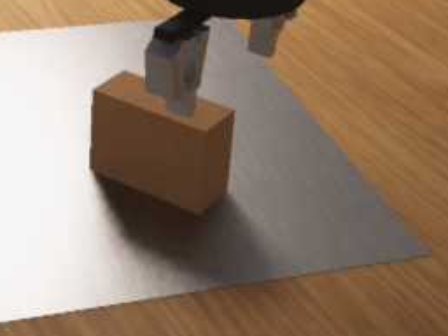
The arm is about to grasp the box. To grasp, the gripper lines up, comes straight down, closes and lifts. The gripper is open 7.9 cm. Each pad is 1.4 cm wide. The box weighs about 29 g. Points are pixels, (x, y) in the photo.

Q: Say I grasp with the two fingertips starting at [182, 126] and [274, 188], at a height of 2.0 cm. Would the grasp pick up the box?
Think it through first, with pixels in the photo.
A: Way in: clear.
The fingers overlap it by 3.1 cm from their tips.
They meet a corner or a slope.
That's too steep for friction to hold.
Answer: No.
